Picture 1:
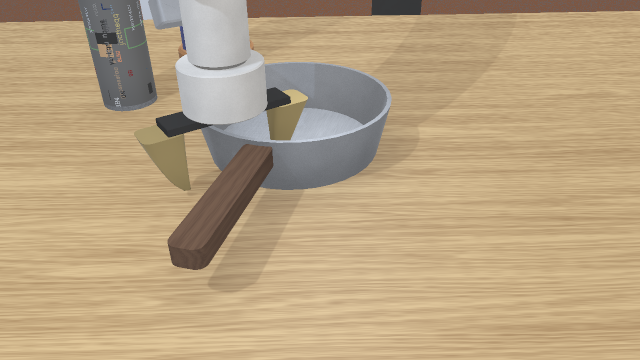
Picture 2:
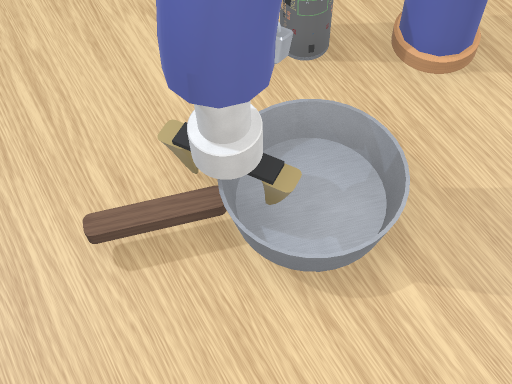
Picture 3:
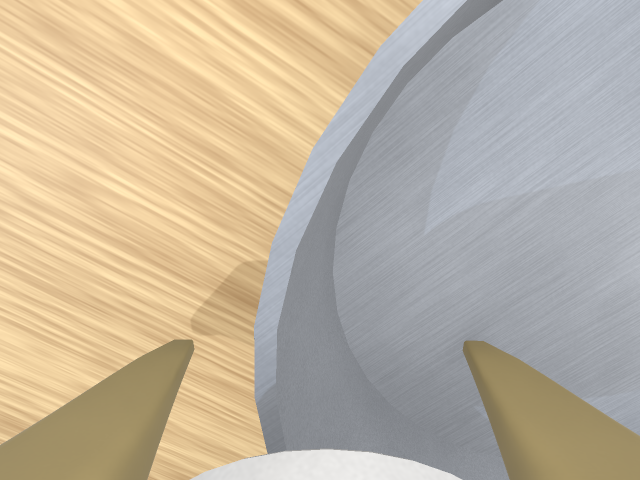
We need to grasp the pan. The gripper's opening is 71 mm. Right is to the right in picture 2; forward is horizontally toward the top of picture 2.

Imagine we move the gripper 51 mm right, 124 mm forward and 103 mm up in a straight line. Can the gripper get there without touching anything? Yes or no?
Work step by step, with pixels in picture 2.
Path of the gripper's tip: (231, 186) to (285, 4)
Height above the table: 6 mm to 109 mm
Nothing is in the way.
Answer: Yes
